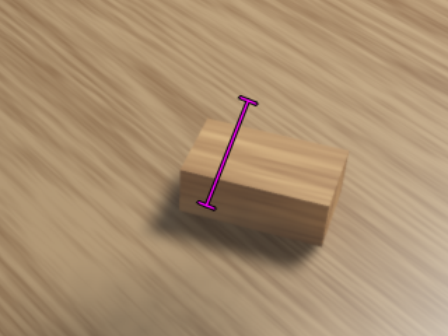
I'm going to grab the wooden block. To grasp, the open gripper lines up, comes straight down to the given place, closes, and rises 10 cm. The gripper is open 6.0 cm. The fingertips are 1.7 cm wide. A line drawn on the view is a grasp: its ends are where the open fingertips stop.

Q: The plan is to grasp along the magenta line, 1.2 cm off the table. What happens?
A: It's held firmly, and lifts cleanly.
